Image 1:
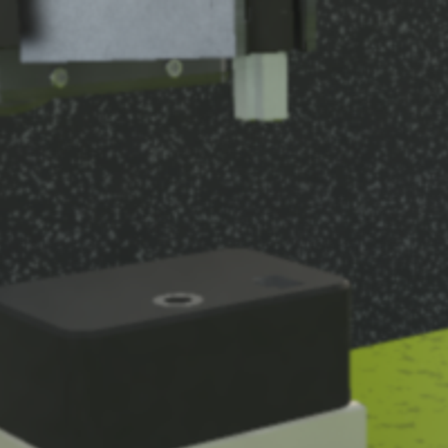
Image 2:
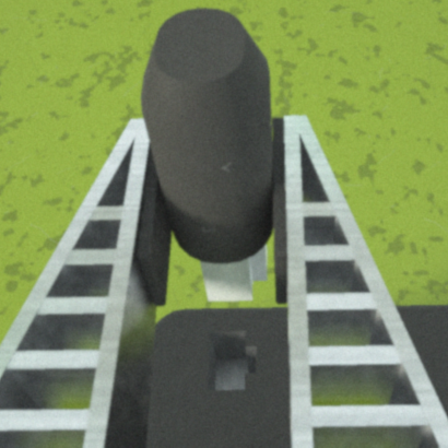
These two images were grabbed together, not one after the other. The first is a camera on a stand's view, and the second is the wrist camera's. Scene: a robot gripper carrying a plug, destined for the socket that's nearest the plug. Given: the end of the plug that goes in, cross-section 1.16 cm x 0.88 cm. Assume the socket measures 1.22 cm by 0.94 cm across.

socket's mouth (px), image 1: (279, 281)
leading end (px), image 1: (261, 117)
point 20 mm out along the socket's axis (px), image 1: (277, 198)
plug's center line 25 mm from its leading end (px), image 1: (258, 4)
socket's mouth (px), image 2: (226, 359)
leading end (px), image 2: (231, 267)
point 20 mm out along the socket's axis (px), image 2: (218, 316)
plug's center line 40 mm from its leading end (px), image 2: (206, 88)
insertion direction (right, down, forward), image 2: [0.03, 0.58, 0.81]
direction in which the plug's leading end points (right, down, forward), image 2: [0.03, 0.58, 0.81]
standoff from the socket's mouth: 39 mm
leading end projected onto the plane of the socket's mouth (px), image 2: (244, 363)
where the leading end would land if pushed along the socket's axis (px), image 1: (265, 283)
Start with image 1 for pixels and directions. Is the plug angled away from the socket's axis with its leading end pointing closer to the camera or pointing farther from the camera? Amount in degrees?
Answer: 0°
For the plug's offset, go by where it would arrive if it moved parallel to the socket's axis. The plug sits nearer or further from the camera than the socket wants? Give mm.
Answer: Nearer, 2 mm.
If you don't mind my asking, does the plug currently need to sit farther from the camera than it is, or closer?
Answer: farther
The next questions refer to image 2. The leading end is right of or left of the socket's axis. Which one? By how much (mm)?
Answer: right, 3 mm
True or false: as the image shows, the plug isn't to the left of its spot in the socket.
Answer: True
